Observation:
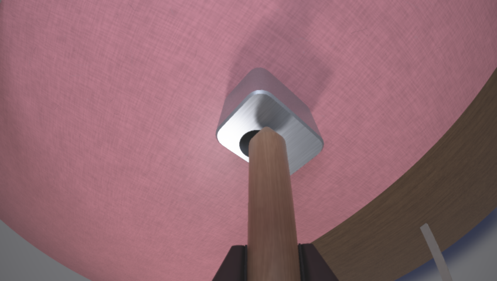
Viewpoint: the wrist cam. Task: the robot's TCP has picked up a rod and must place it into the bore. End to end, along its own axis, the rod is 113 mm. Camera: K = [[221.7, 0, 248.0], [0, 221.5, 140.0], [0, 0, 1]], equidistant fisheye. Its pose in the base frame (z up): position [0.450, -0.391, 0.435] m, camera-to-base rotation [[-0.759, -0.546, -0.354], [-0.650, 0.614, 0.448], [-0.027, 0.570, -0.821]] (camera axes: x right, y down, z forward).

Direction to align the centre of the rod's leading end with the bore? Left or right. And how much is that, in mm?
7 mm left

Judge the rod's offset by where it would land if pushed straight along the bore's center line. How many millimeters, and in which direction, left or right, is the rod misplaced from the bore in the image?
7 mm, right

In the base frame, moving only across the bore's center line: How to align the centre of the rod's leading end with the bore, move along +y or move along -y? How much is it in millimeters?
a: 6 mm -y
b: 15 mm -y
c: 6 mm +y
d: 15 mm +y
d
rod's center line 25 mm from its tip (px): (268, 158)

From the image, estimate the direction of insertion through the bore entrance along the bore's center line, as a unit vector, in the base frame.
[0.00, 0.00, -1.00]
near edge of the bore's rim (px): (256, 129)
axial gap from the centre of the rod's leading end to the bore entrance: 2 mm
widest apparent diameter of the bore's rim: 36 px
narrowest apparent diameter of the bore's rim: 29 px

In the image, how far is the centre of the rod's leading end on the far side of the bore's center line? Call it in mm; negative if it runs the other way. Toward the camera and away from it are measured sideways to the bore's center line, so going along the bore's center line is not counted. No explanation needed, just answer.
-14
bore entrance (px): (257, 145)

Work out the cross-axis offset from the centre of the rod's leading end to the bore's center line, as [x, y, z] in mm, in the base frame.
[-4.6, 14.8, 0.0]

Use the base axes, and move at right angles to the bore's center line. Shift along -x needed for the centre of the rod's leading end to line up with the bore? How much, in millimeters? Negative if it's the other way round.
+5
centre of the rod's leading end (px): (266, 130)

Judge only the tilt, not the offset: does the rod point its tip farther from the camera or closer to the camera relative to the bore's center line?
closer

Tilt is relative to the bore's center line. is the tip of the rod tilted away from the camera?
no
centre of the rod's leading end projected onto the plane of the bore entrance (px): (266, 128)
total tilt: 11°
